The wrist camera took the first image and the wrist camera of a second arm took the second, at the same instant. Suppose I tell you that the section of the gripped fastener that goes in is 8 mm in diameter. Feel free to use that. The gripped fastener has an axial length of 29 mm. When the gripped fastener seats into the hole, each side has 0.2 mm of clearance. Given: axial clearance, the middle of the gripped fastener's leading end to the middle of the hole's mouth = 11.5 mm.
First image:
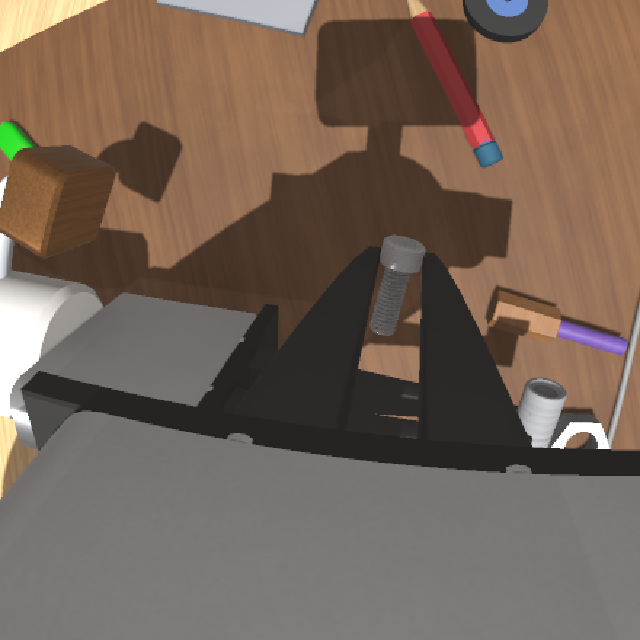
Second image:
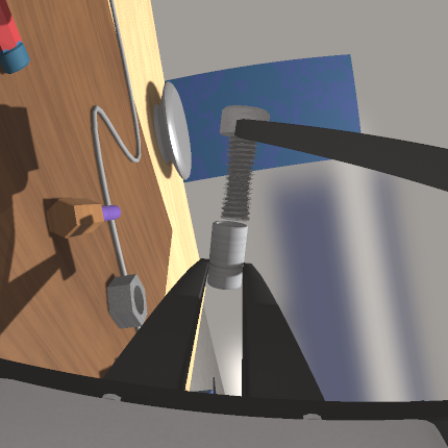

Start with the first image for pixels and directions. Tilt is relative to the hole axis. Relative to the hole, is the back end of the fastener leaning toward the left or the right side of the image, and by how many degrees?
Toward the right side, 4 degrees
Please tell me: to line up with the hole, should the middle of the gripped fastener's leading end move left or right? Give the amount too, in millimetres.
right, 55 mm
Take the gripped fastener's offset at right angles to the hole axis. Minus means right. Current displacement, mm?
55 mm
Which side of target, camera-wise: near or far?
Near.
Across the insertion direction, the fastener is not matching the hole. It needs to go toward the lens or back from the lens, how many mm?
Back from the lens, 12 mm.
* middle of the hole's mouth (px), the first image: (546, 388)
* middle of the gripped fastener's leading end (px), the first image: (381, 329)
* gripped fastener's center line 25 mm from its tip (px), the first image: (402, 254)
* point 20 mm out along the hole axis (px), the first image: (564, 334)
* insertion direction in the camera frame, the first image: [-0.19, 0.94, 0.29]
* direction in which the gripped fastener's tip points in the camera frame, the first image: [-0.26, 0.92, 0.28]
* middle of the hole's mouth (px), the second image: (230, 223)
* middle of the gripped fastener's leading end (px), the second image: (234, 219)
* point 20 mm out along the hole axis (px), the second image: (235, 174)
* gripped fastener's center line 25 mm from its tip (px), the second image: (244, 123)
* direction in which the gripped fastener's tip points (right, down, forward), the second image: [-0.10, 0.98, 0.17]
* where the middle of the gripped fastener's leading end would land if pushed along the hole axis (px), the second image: (230, 261)
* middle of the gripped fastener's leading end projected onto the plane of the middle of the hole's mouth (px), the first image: (375, 361)
